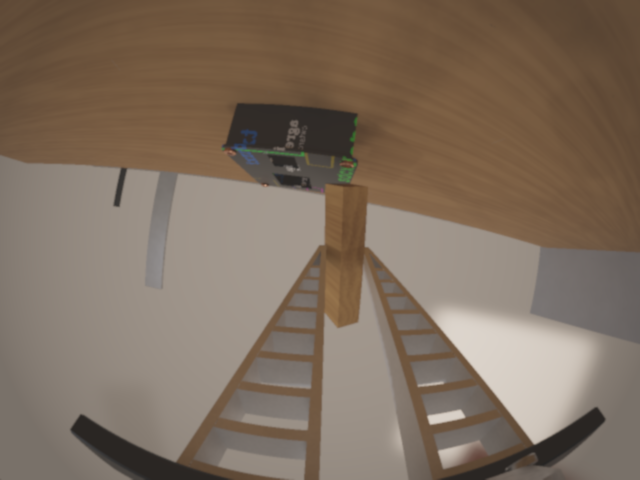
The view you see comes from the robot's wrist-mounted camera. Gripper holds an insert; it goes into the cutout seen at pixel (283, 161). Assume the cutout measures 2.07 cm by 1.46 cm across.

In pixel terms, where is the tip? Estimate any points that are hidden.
(345,184)

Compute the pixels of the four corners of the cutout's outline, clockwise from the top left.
(266,154), (294,157), (298,168), (274,166)

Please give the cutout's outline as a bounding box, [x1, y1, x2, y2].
[266, 154, 298, 168]

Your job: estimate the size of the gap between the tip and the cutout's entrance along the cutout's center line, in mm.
8.2

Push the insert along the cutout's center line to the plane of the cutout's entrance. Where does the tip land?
(347,170)

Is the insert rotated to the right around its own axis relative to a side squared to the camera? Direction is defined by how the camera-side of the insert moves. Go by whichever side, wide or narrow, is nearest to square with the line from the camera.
Yes

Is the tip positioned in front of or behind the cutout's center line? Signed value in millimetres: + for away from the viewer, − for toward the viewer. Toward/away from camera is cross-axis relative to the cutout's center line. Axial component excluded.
-3.3

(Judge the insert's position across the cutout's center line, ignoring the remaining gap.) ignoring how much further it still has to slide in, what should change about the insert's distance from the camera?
make it farther

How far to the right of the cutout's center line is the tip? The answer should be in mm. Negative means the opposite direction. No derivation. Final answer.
34.7

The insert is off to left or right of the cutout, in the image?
Right

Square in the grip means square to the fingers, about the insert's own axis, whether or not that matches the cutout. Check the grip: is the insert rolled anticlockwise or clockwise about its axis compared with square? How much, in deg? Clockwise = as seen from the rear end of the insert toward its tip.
25.2° clockwise

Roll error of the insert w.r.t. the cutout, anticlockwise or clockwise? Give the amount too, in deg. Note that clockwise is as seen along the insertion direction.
26.1° clockwise

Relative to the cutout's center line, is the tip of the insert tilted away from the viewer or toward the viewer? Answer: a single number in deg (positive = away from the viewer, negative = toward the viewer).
-17.2

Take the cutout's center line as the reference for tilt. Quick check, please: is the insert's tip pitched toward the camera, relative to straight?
Yes

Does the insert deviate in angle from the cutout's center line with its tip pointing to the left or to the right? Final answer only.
Left

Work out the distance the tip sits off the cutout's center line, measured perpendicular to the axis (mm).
34.8
